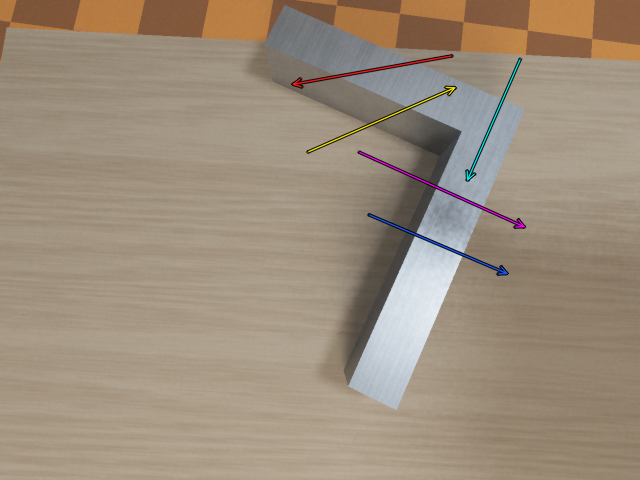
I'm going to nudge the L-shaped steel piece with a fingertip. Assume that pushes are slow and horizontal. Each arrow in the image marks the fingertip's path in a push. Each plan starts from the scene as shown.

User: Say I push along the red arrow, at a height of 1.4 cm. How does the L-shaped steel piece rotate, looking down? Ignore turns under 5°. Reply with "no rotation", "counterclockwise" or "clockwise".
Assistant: counterclockwise

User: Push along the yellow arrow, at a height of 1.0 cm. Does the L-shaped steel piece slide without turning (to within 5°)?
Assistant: No.

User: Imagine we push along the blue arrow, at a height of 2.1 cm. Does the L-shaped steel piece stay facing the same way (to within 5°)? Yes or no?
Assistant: No
